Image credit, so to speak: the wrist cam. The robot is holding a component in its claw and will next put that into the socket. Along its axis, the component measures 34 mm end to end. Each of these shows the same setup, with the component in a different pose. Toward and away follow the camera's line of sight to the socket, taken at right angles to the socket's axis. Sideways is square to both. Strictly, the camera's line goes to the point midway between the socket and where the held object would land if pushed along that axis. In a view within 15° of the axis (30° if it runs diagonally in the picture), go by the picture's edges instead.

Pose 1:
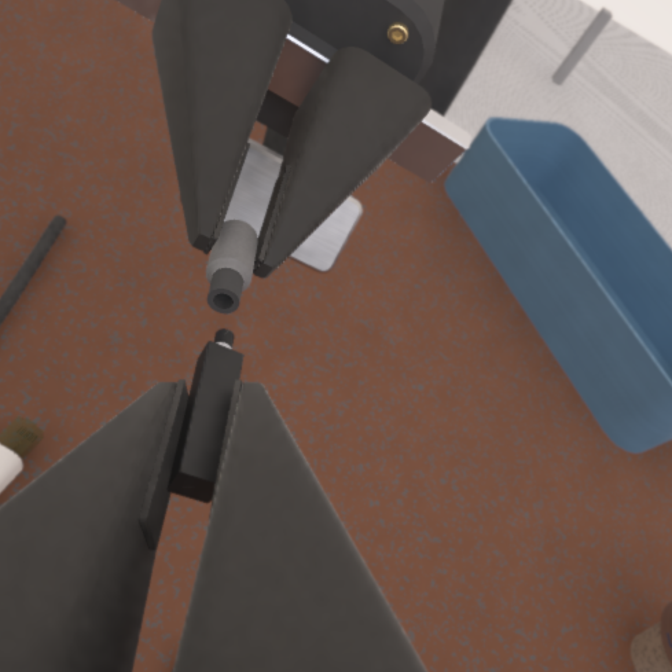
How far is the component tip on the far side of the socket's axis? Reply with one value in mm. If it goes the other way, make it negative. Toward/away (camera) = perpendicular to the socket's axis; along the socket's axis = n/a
-2.6

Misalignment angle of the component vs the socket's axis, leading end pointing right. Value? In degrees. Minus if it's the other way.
0
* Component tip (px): [224, 335]

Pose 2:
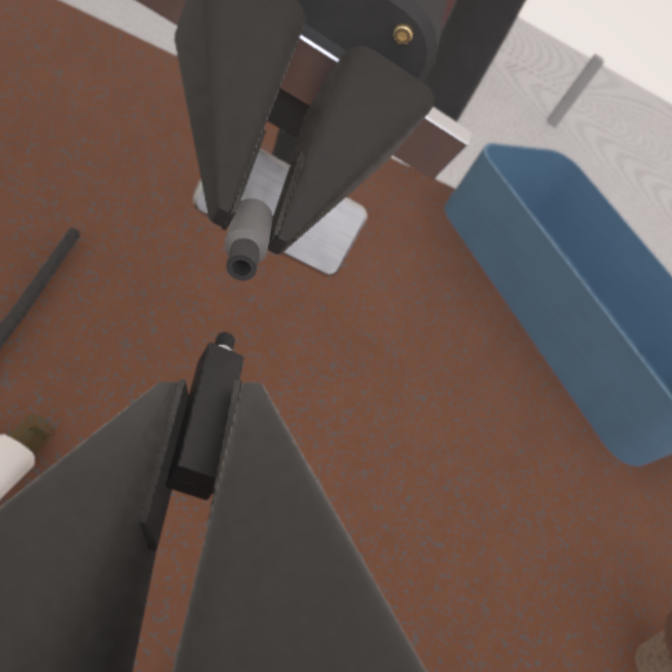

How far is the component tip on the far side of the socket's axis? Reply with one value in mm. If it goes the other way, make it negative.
0.0

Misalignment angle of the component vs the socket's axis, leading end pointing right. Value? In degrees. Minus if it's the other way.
0
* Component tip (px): [225, 339]

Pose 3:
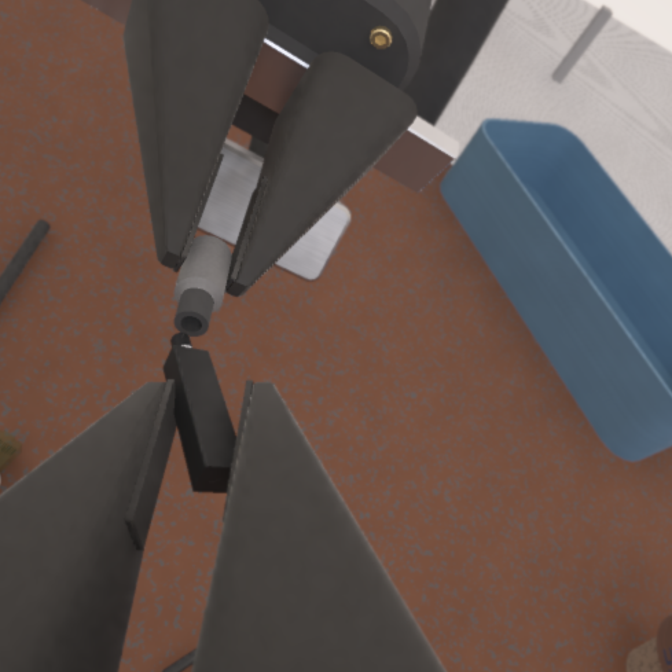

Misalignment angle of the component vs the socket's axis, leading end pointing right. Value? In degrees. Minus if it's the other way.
-19
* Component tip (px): [180, 339]

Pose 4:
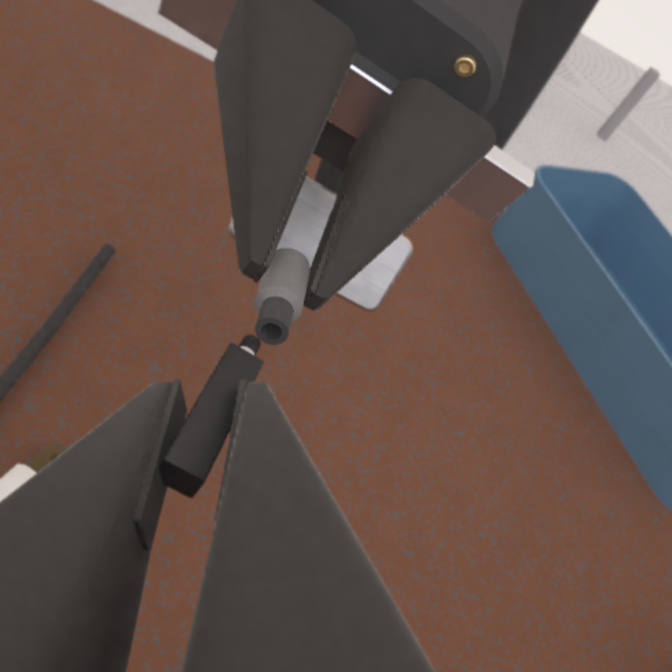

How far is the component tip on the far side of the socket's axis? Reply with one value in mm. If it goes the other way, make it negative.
1.0

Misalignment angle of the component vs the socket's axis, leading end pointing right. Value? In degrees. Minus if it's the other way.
8
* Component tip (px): [252, 341]

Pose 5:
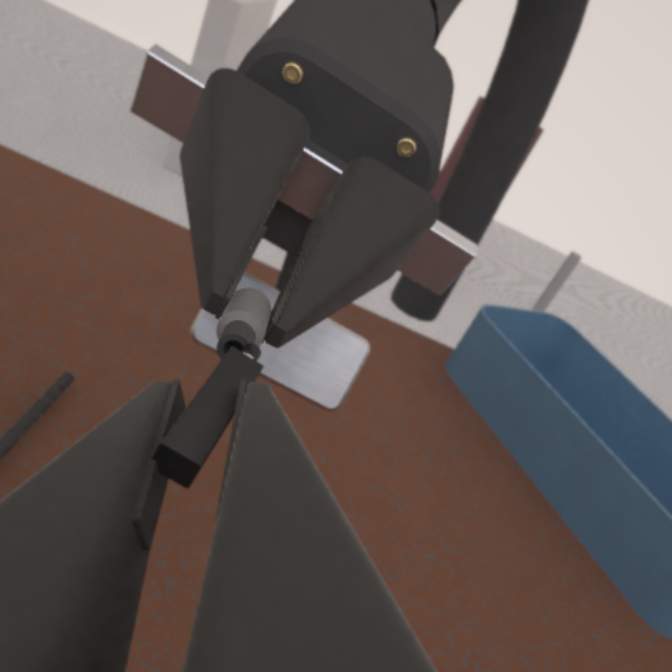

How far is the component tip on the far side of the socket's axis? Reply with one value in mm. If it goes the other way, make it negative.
-1.4

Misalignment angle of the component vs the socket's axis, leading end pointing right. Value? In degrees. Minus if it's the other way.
9
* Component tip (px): [252, 350]
